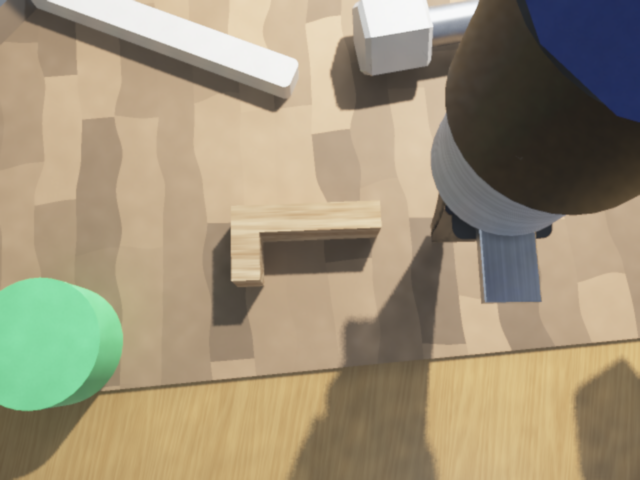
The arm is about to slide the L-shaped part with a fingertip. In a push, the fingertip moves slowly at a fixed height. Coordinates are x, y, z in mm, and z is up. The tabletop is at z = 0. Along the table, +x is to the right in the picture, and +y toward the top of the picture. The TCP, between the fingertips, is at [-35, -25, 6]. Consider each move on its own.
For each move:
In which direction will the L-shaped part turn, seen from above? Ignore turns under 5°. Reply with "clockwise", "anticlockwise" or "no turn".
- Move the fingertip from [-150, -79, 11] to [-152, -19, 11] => clockwise
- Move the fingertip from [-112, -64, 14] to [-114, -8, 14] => anticlockwise
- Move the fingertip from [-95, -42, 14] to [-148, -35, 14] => clockwise
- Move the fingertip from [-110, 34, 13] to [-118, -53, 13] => clockwise
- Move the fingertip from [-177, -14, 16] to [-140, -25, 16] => no turn
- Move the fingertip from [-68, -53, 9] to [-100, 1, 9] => anticlockwise
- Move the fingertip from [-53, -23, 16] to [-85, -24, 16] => no turn
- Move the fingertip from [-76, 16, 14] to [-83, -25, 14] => clockwise
